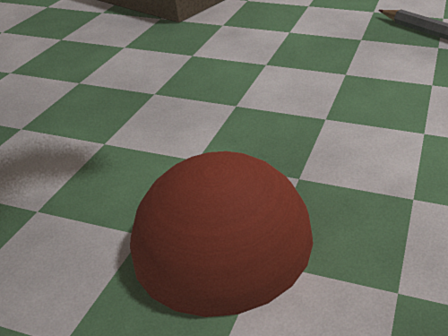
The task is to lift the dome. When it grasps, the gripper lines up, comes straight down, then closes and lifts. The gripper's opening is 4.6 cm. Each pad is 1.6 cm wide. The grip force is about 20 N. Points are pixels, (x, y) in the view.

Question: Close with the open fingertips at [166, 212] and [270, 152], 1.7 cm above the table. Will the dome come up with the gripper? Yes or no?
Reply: No
